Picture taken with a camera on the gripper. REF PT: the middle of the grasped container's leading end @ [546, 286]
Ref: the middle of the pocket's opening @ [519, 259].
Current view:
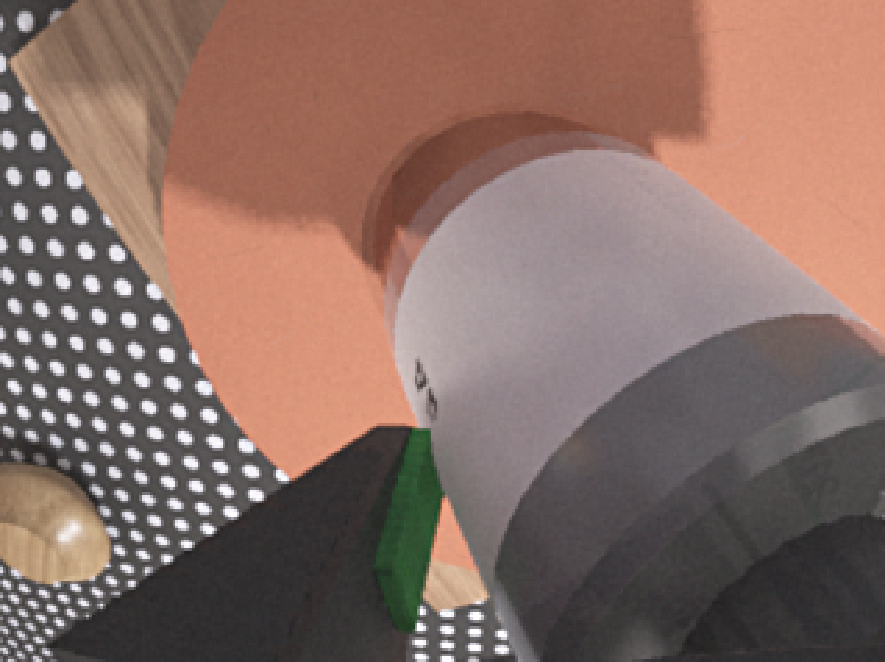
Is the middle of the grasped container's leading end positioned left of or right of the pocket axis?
Right
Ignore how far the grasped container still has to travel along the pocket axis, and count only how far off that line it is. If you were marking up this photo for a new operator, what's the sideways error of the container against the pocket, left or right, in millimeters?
Right, 4.8 mm
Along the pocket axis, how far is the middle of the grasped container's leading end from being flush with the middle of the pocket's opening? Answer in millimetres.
17.0 mm
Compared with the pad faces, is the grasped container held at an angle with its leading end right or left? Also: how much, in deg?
Left, 26 deg
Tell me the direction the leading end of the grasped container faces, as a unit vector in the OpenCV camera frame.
[-0.44, -0.52, 0.73]
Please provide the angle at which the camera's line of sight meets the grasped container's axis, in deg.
36 deg
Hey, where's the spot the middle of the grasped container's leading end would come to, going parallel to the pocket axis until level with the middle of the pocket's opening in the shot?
[547, 239]
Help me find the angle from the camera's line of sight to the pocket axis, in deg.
29 deg
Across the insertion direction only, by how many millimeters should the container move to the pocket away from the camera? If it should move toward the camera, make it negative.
+4.6 mm
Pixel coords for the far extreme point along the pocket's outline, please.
[514, 380]
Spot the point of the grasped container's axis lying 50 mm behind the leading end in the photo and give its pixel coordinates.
[701, 492]
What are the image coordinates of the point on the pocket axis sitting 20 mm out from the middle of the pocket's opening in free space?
[514, 319]
